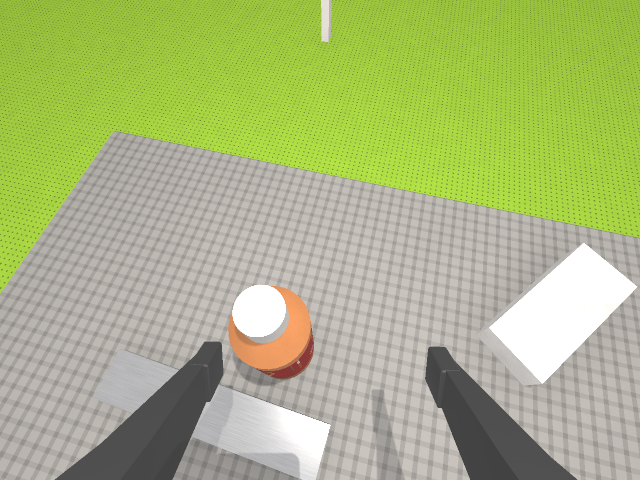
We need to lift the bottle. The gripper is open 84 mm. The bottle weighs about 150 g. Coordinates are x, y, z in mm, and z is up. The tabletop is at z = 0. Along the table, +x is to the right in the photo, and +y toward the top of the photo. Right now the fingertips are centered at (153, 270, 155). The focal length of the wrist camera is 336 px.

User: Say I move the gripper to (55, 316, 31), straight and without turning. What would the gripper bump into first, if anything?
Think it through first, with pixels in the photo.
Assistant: Path of the gripper's tip: (324, 360) to (201, 319)
Height above the table: 155 mm to 31 mm
After 86 mm, a finger hits the bottle at (308, 338).
Answer: The bottle

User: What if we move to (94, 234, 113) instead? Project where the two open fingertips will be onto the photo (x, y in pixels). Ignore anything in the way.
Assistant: (114, 449) and (288, 454)

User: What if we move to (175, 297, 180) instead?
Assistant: (270, 275) and (490, 280)
